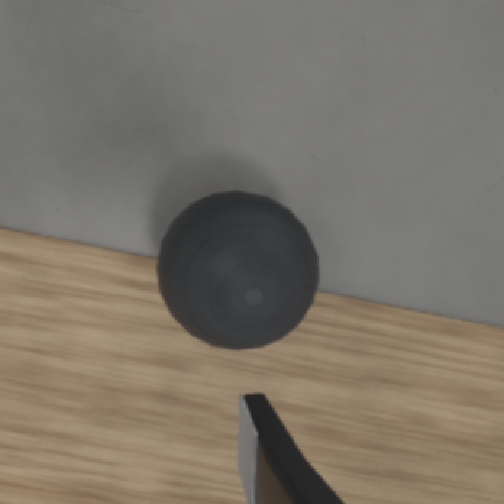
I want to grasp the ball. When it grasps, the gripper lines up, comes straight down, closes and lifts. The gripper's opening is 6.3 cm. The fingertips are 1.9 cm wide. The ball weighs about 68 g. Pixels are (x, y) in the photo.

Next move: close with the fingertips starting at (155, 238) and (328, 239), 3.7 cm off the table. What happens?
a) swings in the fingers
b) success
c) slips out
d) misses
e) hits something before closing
b
